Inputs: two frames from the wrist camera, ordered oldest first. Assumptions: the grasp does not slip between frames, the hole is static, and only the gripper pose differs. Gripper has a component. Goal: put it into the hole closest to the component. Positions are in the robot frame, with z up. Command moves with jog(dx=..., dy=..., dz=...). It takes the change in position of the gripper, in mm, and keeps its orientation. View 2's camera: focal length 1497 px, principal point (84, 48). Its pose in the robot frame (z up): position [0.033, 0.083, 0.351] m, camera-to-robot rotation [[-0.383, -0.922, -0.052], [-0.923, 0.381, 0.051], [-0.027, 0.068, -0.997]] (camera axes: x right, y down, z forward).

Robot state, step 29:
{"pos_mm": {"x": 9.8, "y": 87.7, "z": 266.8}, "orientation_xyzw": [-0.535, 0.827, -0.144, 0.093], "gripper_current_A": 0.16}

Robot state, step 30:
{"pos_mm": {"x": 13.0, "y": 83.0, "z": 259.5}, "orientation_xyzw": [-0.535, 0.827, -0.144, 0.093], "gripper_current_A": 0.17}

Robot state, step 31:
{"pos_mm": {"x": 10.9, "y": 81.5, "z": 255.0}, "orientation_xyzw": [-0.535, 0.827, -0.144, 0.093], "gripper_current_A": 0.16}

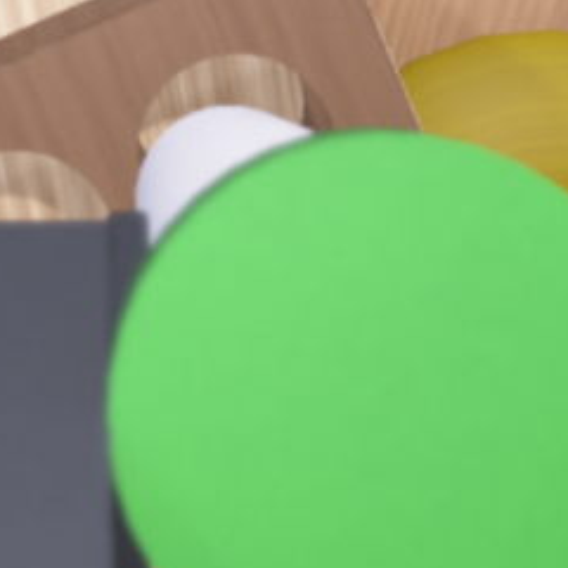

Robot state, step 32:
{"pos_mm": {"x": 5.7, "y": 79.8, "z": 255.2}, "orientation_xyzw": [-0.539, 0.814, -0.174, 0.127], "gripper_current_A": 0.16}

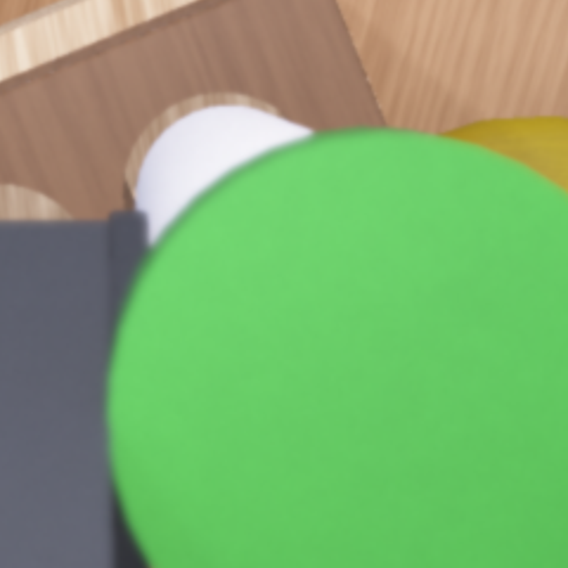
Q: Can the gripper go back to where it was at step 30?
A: jog(dx=7.3, dy=3.2, dz=4.3)
